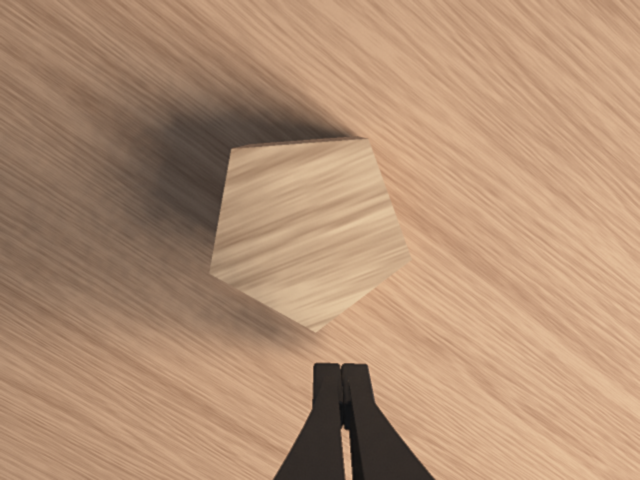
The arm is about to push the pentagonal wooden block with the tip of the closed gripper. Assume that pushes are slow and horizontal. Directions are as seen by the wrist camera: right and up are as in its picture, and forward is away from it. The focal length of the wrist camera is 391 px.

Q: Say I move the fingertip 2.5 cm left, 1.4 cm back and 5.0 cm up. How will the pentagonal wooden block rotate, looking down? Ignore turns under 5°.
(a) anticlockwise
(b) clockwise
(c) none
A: b

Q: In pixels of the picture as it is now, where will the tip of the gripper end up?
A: [271, 249]

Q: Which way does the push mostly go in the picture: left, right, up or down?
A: up
